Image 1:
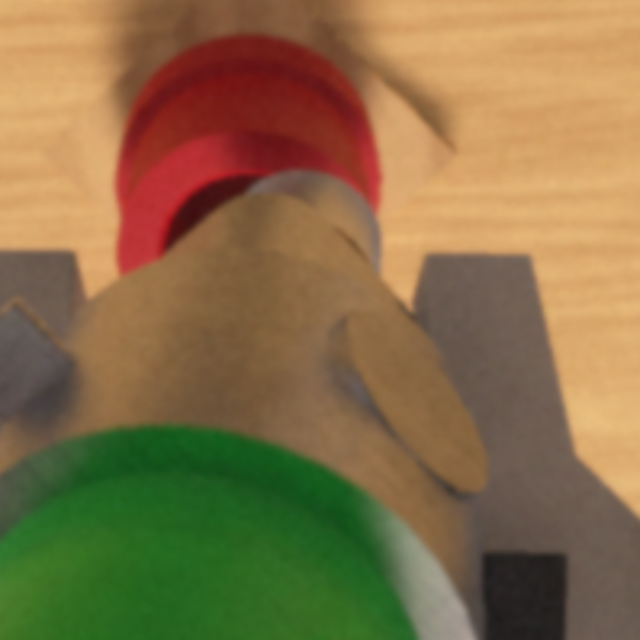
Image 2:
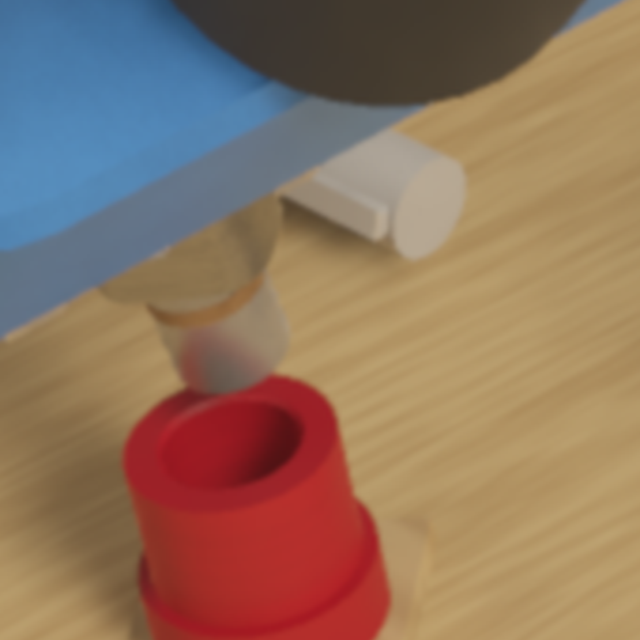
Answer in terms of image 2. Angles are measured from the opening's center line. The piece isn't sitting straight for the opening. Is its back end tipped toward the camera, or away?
Toward
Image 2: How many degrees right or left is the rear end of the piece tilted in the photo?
7° left.
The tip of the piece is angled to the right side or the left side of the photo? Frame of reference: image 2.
It is angled to the right side.
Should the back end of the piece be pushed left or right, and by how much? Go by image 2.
Right, 7°
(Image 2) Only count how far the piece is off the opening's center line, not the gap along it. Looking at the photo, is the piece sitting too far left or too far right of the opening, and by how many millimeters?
Too far right, 3 mm
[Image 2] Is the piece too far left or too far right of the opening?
right
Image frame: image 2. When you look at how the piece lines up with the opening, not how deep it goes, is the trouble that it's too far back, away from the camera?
Yes
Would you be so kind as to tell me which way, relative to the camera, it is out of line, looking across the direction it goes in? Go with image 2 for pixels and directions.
Away from the camera
